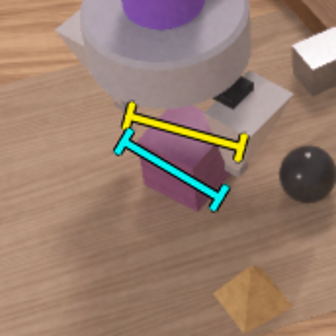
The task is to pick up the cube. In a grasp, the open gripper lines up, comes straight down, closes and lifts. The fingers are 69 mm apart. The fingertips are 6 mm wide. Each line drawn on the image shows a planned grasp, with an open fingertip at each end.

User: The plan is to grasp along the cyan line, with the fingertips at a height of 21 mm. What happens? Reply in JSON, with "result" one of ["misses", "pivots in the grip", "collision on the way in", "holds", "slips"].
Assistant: {"result": "holds"}
